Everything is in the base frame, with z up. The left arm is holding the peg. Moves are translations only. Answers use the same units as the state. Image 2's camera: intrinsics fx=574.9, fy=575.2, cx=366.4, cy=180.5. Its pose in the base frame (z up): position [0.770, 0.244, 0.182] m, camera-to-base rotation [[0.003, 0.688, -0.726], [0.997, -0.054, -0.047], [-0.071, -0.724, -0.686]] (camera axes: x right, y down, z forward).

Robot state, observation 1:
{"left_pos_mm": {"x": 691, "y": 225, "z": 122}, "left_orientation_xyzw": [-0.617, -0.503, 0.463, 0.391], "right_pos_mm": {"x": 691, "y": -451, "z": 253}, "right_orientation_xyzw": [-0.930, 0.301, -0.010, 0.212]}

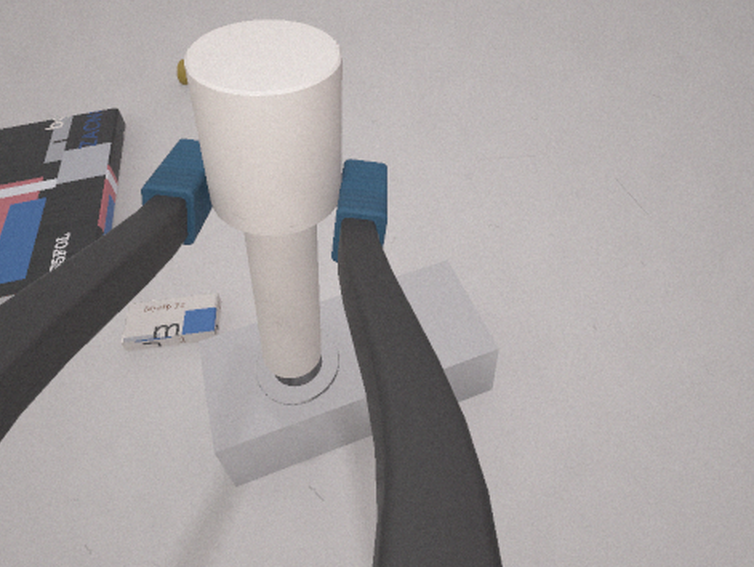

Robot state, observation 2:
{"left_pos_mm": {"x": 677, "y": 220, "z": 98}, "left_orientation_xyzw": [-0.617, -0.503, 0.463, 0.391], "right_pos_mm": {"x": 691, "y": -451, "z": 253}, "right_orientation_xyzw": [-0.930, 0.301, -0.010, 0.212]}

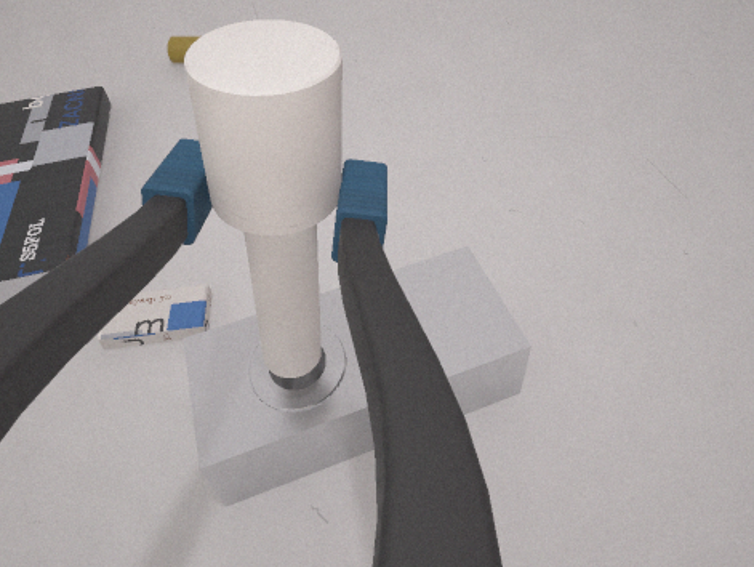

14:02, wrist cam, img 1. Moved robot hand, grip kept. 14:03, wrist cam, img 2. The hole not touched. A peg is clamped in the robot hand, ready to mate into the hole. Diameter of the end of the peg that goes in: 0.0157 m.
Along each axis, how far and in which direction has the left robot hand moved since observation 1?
{"x": -14, "y": -5, "z": -24}
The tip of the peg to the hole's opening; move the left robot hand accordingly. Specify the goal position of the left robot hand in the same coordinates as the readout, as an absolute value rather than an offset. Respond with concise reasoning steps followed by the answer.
Now at {"x": 677, "y": 220, "z": 98}
Move by {"x": -4, "y": -1, "z": -12}
x: 677 - 4 = 673
y: 220 - 1 = 219
z: 98 - 12 = 86
So: {"x": 673, "y": 219, "z": 86}
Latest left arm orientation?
[-0.617, -0.503, 0.463, 0.391]
